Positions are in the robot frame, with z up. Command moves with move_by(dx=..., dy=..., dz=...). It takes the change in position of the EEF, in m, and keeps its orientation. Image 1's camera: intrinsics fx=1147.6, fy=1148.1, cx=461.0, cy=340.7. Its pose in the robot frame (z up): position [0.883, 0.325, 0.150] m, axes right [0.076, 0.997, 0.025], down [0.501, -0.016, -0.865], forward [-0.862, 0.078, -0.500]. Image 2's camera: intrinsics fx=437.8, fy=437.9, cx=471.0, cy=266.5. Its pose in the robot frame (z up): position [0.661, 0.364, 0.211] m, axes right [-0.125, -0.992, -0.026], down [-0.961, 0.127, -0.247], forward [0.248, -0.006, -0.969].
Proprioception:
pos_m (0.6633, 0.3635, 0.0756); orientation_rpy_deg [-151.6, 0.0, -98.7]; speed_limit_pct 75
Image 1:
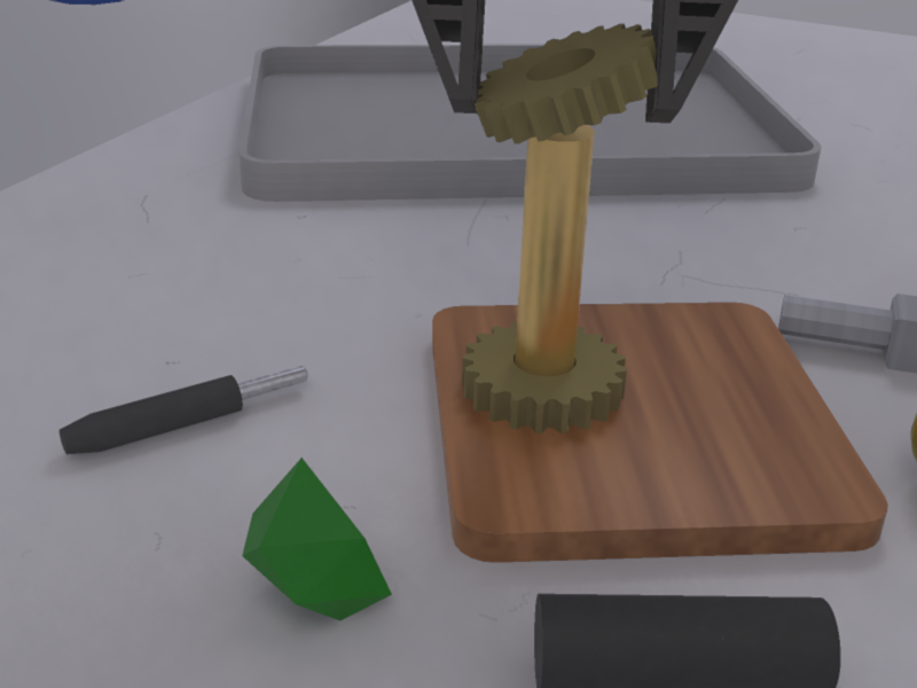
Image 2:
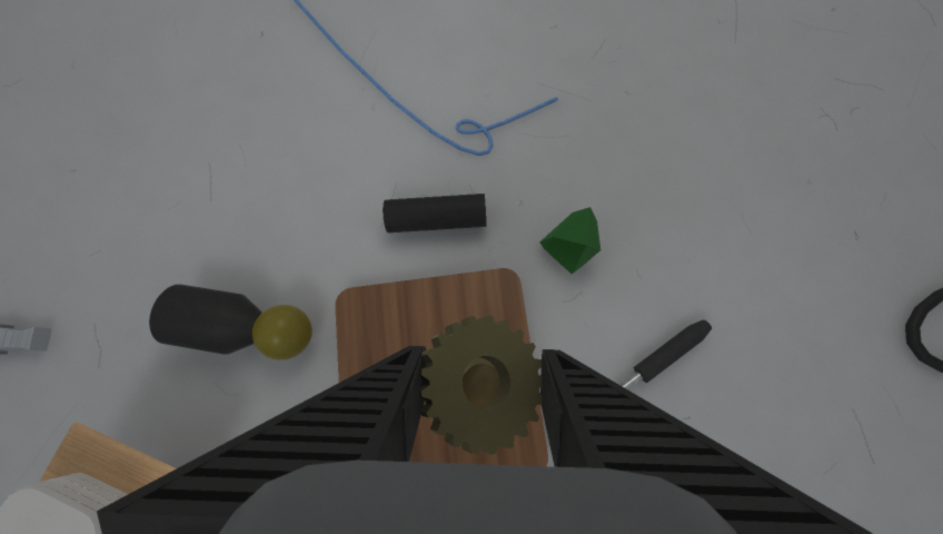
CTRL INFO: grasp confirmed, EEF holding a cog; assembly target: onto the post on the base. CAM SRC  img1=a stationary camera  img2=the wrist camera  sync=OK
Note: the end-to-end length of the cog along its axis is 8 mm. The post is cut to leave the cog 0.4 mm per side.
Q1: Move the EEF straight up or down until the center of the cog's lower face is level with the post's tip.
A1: move_by(dx=0.0000, dy=0.0000, dz=-0.0070)
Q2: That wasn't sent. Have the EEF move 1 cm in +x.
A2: move_by(dx=0.0100, dy=0.0000, dz=0.0000)
